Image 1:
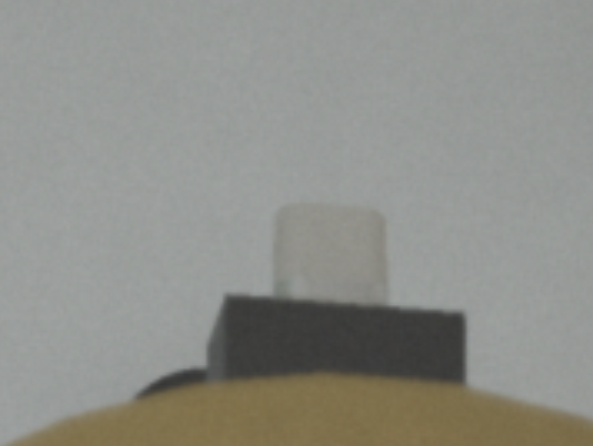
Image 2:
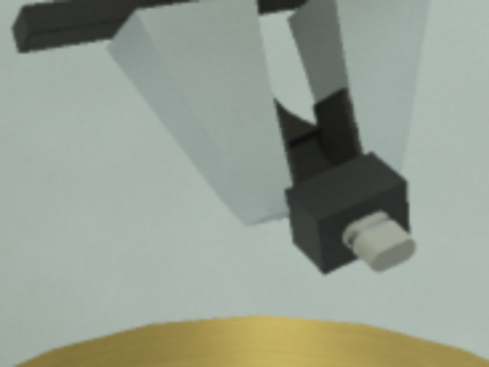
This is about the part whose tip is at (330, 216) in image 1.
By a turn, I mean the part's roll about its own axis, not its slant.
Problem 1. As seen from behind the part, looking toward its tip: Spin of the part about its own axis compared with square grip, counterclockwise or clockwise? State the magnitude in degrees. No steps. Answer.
12° clockwise
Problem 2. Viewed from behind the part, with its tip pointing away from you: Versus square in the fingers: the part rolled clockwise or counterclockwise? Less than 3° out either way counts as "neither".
clockwise
